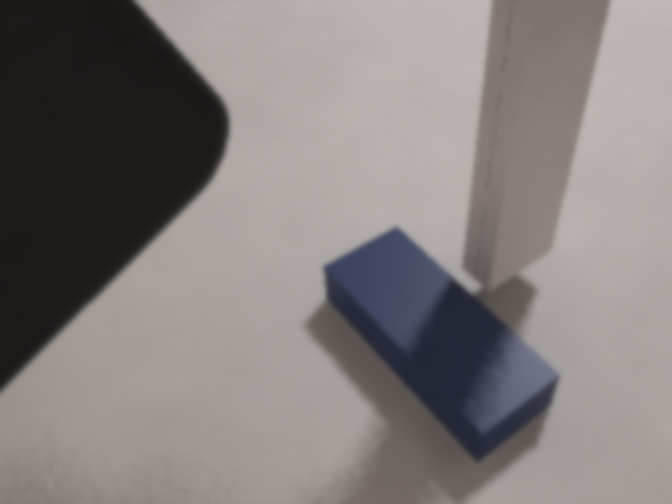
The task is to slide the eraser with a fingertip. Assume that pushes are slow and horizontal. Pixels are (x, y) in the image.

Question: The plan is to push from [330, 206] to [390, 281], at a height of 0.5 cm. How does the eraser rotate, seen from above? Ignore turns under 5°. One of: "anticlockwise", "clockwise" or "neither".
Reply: neither
